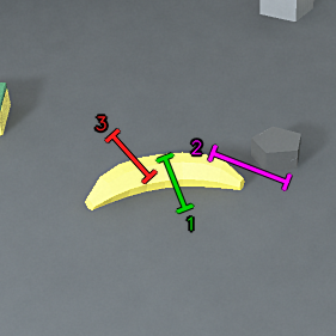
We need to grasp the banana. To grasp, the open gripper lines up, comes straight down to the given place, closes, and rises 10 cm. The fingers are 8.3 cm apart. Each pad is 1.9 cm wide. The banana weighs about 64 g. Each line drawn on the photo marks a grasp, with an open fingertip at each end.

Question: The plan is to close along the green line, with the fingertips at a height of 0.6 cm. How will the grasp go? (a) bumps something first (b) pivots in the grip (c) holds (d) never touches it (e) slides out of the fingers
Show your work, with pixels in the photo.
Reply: Open fingertips: [164, 157] and [185, 208]
Way in: clear.
The fingers overlap it by 2.1 cm from their tips.
Width at the pads: 3.3 cm
Once gripped, the pads press on it head-on.
Weight: about 64 g
Center of mass: [163, 175], 0.8 cm horizontally from the middle of where it's gripped
The pads can hold that.
Answer: c
